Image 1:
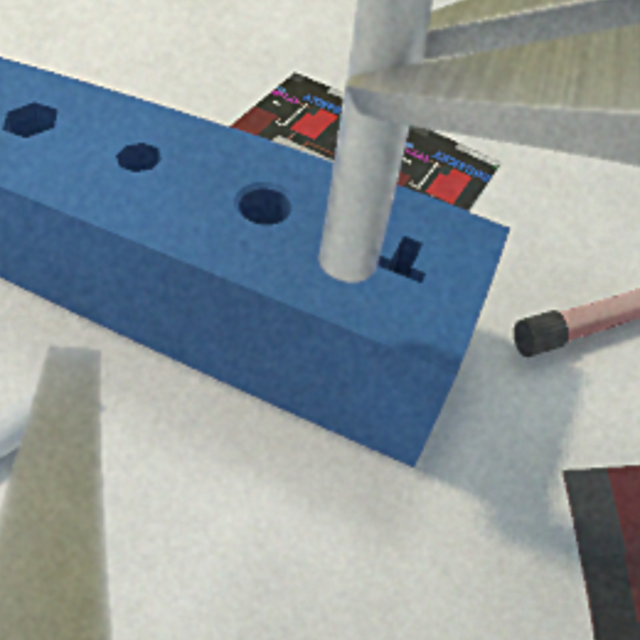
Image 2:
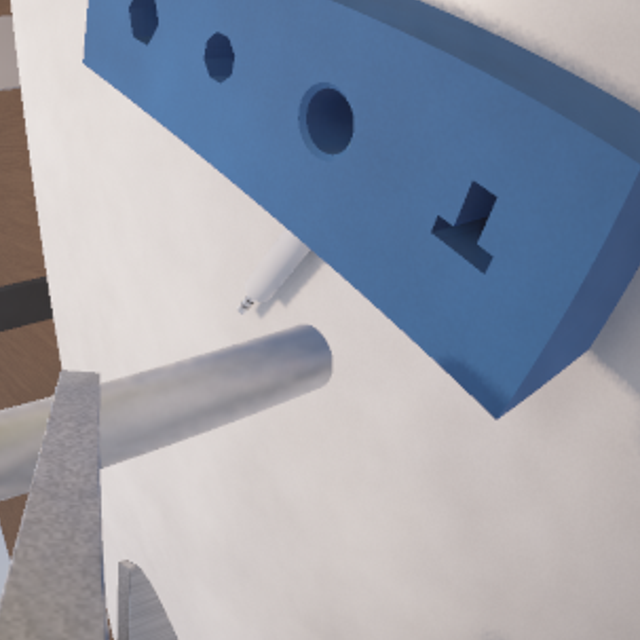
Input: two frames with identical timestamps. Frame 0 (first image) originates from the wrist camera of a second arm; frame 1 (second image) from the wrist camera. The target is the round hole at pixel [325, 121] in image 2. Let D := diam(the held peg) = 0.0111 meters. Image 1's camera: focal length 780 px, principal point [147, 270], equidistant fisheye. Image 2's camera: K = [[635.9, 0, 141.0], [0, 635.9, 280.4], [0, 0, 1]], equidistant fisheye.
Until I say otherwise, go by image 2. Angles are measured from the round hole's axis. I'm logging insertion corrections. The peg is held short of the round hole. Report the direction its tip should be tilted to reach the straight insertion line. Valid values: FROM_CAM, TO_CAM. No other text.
TO_CAM
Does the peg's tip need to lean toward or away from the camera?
It needs to lean toward the camera.
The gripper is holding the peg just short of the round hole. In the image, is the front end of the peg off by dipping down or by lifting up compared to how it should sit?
down
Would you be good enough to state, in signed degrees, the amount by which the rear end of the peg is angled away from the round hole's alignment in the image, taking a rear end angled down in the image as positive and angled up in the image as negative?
-2°
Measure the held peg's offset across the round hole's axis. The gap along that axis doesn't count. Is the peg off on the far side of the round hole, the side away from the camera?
No
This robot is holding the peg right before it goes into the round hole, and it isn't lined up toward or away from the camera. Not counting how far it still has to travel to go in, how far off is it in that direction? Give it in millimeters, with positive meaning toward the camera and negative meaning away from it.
+3.8 mm
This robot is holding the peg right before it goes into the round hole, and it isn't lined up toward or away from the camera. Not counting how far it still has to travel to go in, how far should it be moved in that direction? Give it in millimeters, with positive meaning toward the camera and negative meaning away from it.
-3.8 mm
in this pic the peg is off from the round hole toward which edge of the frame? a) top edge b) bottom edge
b
